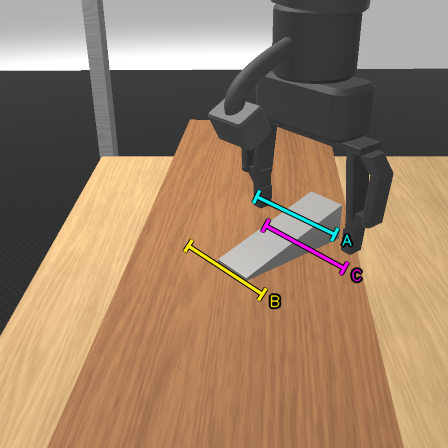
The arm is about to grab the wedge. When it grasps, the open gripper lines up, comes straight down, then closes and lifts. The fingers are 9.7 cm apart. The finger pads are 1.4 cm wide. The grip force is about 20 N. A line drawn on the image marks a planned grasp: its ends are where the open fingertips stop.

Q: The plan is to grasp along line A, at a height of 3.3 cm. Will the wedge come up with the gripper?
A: No
